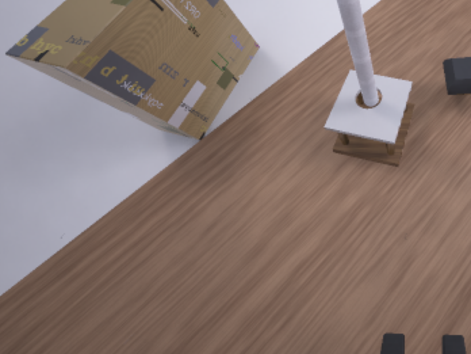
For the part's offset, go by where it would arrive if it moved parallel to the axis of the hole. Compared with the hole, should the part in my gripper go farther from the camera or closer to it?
It should go farther from the camera.
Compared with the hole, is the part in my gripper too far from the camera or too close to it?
It's too close to the camera.
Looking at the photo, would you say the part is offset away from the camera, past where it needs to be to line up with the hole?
No
